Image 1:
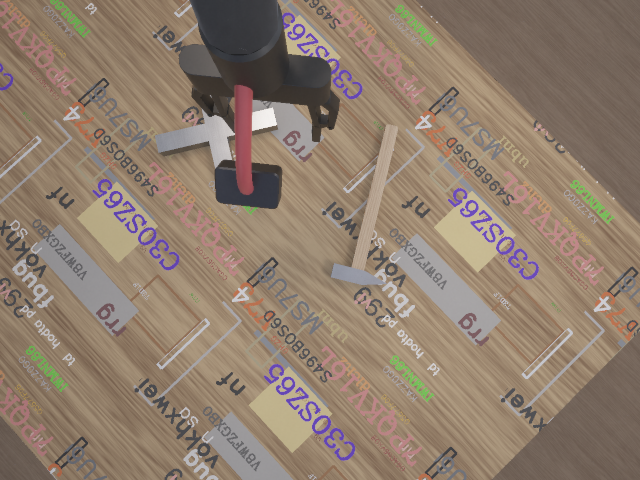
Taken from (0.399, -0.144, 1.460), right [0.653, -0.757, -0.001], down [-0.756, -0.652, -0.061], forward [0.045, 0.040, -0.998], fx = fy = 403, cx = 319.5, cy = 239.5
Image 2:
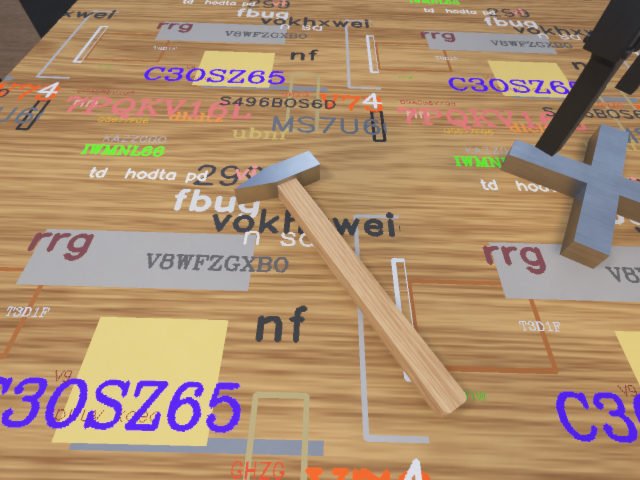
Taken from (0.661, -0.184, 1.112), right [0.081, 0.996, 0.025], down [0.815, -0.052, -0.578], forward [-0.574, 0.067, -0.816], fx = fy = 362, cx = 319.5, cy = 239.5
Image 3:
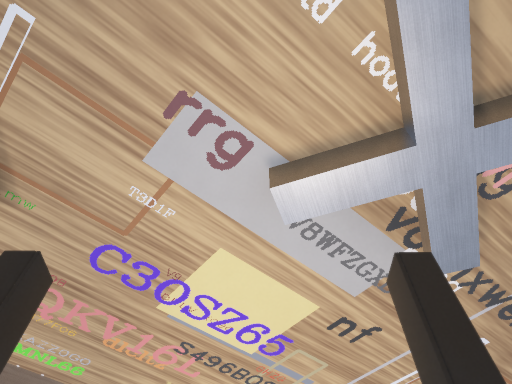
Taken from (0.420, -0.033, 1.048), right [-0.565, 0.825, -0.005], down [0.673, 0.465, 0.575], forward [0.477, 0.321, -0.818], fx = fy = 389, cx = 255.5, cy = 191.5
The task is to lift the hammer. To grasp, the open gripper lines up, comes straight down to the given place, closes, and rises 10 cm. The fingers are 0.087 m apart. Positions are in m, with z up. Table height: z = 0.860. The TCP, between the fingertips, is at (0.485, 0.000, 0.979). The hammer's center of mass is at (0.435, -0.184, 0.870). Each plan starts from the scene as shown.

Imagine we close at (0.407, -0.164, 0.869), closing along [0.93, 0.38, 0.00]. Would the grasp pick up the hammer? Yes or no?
Yes

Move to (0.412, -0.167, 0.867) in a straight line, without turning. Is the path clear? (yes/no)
no

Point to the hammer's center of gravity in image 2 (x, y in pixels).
(293, 190)

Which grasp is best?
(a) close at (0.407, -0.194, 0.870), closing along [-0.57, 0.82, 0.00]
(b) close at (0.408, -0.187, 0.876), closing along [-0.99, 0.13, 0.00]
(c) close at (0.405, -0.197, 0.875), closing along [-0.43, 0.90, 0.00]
(b)

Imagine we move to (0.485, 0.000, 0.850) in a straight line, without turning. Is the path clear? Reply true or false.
false

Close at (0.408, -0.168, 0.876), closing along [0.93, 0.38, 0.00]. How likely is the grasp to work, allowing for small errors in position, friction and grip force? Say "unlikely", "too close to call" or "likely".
likely
